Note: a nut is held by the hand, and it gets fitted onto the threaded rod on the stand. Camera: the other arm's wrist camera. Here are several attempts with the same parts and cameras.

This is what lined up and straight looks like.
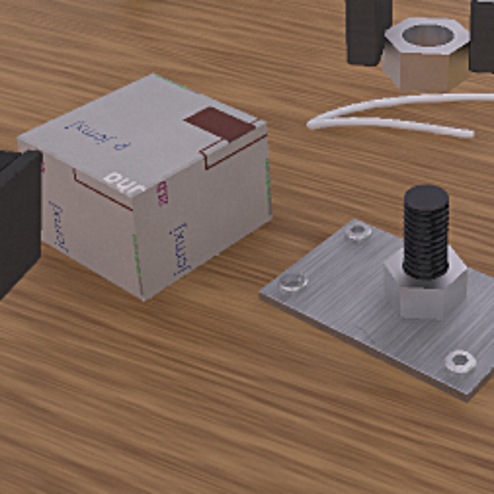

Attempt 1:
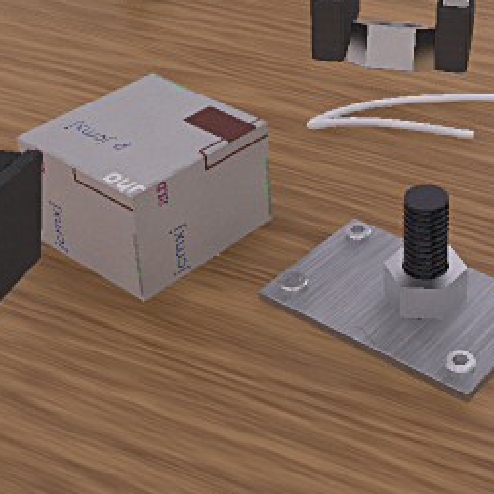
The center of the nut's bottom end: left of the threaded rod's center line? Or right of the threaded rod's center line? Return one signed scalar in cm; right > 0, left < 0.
-0.70

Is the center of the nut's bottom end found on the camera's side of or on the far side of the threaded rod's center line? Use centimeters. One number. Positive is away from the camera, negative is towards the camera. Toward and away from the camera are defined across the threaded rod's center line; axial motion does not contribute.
+0.14

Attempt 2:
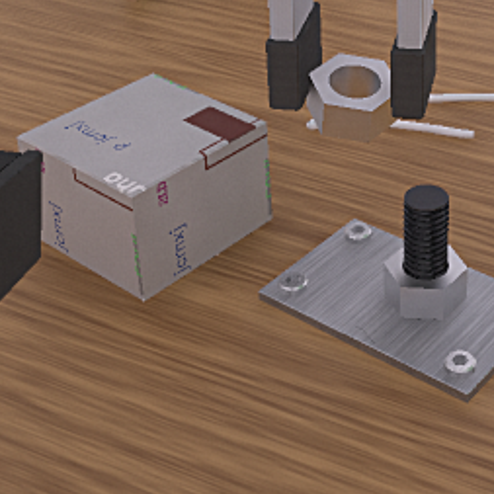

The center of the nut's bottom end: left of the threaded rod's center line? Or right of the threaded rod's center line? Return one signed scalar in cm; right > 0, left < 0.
-1.53

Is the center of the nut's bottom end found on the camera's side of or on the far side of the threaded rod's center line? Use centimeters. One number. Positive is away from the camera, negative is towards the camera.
-0.29
